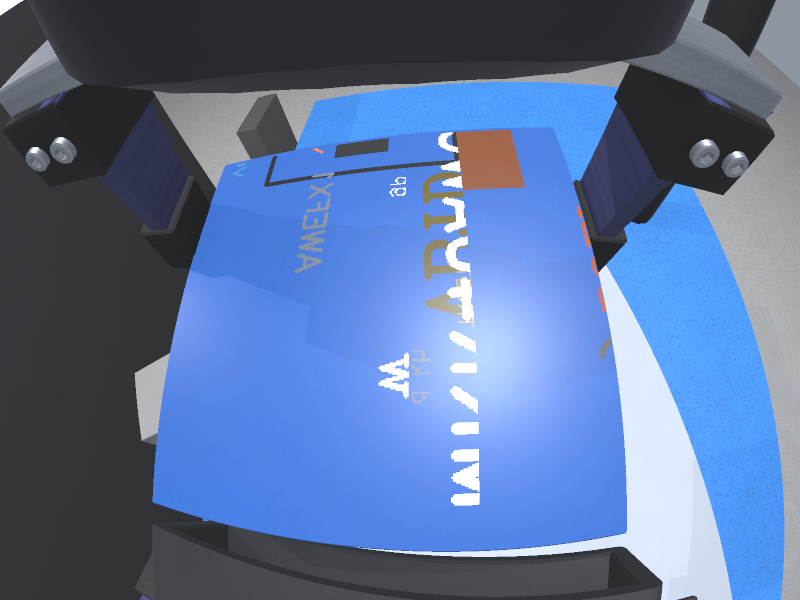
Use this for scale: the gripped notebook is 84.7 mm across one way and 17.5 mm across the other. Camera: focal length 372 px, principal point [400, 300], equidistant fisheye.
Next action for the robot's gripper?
Roll the gripped notebook 10° clockwise, as seen from its back end. Then slide it straight in.
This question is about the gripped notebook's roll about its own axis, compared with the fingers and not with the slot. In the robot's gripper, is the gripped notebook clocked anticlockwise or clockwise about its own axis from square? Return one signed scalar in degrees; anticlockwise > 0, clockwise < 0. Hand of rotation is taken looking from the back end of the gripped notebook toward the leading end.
-10
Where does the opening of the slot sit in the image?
[368, 567]
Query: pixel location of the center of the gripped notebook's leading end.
[367, 536]
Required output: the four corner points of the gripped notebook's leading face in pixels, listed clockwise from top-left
[152, 502], [203, 500], [591, 518], [626, 533]
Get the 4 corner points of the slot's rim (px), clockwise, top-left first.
[171, 526], [228, 523], [609, 552], [635, 582]
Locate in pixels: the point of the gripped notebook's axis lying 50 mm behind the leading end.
[376, 280]
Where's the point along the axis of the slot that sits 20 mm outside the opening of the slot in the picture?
[370, 462]
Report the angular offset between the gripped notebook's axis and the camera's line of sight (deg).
78°
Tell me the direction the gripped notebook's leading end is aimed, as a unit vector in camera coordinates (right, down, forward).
[-0.02, 0.91, -0.41]
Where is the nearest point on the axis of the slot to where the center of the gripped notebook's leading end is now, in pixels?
[368, 536]
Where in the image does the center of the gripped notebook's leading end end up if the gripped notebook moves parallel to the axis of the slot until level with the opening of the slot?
[367, 567]
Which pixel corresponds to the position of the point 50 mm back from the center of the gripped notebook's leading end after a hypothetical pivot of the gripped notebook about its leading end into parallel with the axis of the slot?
[376, 280]
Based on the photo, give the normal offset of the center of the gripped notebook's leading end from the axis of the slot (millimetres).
0.5 mm
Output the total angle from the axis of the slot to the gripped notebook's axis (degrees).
0°
